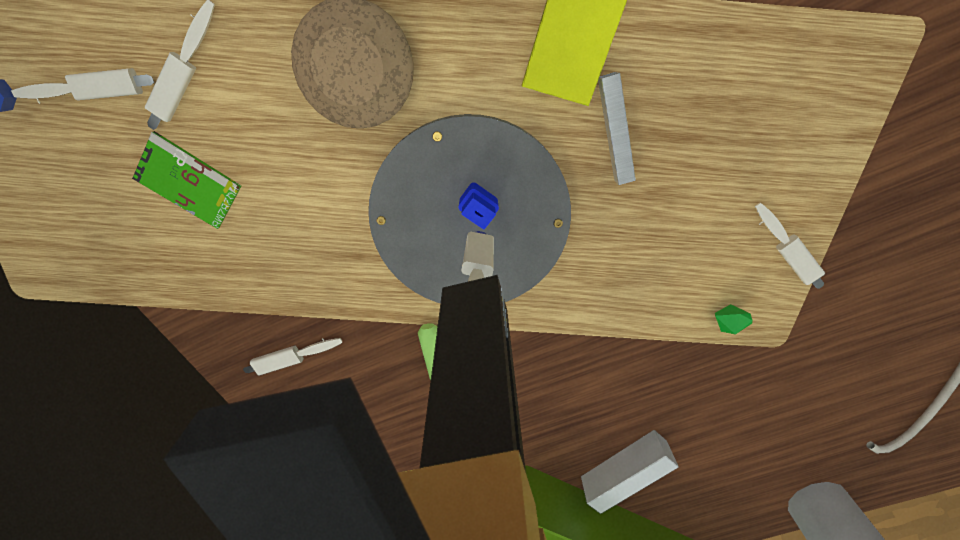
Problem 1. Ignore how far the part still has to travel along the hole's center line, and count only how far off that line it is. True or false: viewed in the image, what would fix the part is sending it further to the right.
False
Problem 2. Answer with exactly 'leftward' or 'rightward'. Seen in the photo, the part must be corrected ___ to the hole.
leftward
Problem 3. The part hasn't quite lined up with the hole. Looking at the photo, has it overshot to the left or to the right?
It has overshot to the right.
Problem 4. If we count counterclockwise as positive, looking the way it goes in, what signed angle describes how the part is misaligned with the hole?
25°
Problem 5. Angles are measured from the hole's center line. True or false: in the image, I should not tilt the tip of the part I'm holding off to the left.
False
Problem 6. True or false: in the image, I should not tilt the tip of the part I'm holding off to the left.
False
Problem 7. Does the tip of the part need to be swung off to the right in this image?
No.
